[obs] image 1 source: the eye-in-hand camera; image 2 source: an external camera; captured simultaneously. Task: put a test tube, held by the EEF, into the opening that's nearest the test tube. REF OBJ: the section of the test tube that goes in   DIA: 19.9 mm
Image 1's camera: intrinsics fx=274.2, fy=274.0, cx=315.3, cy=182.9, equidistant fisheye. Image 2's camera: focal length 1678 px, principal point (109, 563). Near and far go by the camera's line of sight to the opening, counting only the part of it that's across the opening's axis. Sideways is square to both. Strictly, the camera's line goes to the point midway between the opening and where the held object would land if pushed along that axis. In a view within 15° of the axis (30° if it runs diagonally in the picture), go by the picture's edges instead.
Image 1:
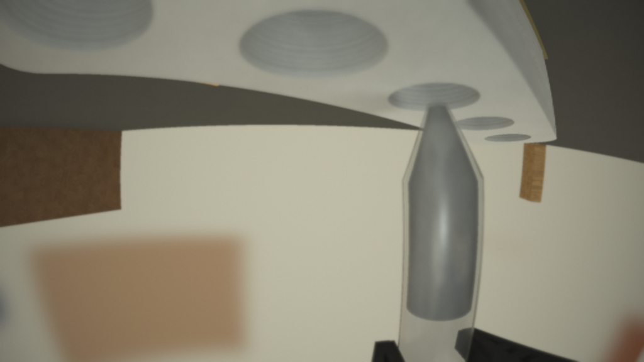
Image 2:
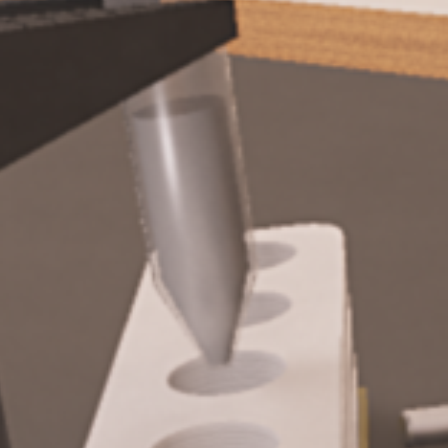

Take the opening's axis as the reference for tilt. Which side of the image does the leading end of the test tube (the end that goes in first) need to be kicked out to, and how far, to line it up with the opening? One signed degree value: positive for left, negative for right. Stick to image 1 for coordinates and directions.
-2°
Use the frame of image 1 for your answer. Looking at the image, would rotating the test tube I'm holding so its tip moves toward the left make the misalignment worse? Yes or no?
Yes
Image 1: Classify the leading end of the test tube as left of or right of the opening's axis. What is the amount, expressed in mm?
1 mm right
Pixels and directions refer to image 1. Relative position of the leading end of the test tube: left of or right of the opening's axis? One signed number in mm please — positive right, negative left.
1
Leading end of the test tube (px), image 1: (436, 104)
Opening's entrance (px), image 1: (434, 99)
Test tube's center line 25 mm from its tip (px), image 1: (443, 209)
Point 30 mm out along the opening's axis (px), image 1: (437, 222)
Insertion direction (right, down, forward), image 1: [0.00, -1.00, 0.00]
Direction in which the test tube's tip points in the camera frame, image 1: [-0.04, -1.00, 0.00]
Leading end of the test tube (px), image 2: (220, 365)
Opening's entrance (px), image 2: (226, 372)
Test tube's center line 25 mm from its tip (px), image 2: (199, 239)
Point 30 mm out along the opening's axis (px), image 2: (206, 221)
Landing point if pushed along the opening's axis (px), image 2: (221, 374)
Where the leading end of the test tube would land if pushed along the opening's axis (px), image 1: (436, 97)
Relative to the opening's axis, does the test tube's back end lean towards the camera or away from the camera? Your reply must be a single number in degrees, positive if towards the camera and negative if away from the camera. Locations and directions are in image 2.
-2
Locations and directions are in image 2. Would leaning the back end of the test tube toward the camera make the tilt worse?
No
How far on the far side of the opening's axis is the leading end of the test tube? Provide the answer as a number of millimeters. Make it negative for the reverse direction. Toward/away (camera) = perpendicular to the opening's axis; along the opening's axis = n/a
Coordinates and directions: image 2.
-1
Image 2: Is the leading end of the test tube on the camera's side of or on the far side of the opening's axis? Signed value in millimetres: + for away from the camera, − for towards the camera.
-1
